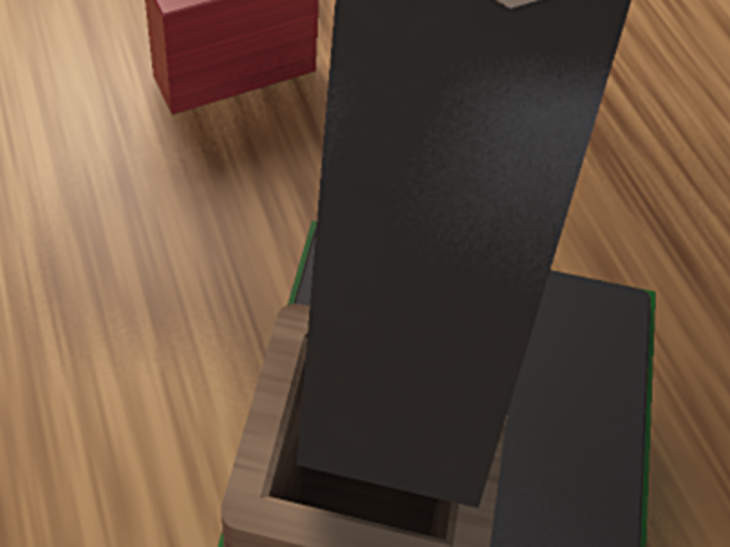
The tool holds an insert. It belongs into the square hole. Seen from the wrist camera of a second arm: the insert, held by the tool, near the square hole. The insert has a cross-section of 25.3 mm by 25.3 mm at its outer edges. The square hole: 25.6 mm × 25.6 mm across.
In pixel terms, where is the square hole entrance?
(373,432)

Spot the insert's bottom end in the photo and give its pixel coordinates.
(401,408)

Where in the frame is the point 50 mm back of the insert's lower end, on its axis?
(447,165)

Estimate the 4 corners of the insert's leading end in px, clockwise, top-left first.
(334,321), (498,357), (478,508), (296,464)

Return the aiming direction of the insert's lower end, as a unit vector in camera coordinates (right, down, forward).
[-0.04, 0.74, 0.68]

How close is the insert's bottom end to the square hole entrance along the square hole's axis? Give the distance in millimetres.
5.4 mm

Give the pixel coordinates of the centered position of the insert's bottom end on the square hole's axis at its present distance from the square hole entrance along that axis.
(376,416)

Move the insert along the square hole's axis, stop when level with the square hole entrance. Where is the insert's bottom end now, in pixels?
(398,425)

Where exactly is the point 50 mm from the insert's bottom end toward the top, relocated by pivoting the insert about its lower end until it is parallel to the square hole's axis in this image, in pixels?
(441,200)

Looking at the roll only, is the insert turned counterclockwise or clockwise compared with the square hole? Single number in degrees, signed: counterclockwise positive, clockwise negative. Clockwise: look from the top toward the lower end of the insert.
0

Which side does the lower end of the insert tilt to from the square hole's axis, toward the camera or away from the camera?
toward

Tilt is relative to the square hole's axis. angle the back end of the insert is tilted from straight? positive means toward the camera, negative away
-6°

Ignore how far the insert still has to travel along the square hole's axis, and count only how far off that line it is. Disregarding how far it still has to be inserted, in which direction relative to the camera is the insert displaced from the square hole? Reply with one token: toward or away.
away

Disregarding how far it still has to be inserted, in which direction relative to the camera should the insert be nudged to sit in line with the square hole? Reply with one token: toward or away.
toward

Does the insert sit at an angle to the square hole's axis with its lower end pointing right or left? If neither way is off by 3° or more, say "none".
none

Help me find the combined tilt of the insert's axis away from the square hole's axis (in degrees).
6°
